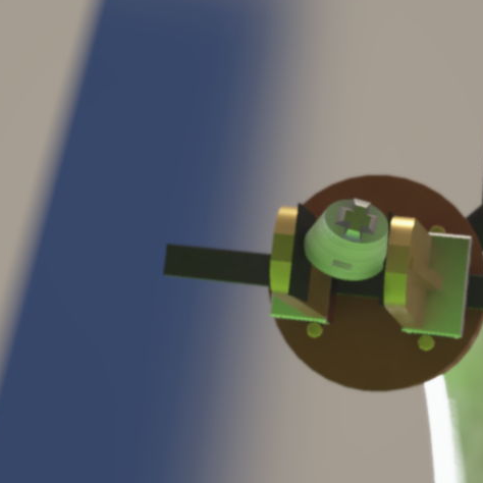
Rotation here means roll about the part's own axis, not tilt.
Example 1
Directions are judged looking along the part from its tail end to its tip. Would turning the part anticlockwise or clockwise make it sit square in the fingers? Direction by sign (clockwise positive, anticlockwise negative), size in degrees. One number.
9

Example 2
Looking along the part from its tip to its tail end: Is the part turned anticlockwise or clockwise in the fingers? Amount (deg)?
9 deg clockwise
